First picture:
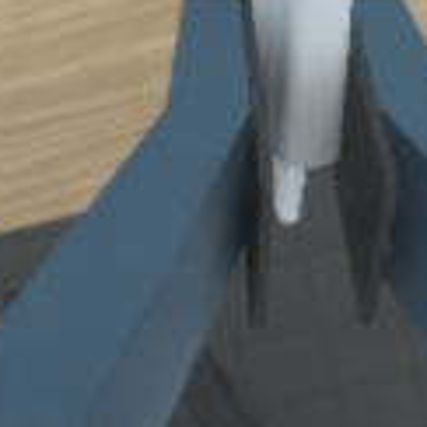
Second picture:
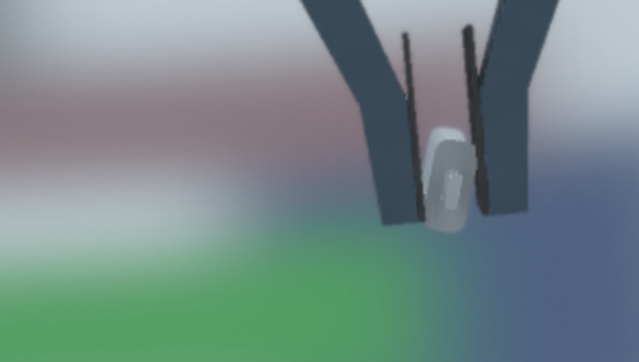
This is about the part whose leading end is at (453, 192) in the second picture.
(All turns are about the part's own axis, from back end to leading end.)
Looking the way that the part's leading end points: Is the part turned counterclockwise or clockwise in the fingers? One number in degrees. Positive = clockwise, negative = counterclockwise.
-16
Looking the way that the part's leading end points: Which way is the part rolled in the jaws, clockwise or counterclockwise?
Counterclockwise
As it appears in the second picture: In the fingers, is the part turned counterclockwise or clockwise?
Clockwise
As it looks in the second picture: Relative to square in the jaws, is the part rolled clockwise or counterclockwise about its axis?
Clockwise
